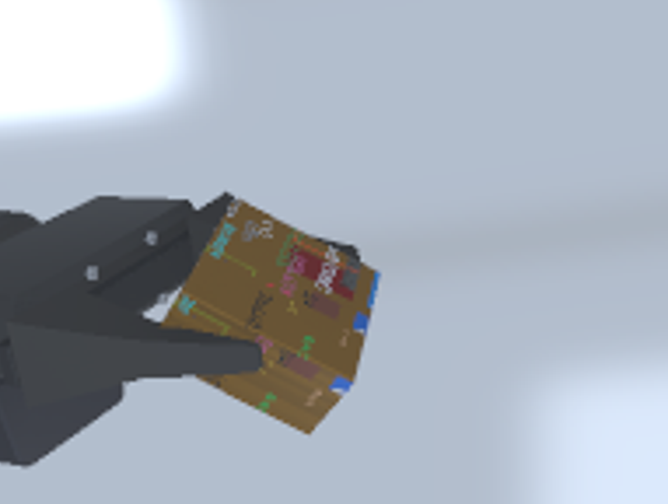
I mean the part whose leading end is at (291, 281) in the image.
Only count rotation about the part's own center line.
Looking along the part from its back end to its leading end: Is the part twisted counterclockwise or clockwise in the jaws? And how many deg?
17° clockwise

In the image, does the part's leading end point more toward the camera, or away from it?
toward

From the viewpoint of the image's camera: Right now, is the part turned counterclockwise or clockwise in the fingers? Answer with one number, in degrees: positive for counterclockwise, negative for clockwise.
+17

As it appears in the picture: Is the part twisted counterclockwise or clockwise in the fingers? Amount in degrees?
17° counterclockwise

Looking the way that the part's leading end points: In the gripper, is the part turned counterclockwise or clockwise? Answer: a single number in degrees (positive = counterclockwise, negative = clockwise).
-17
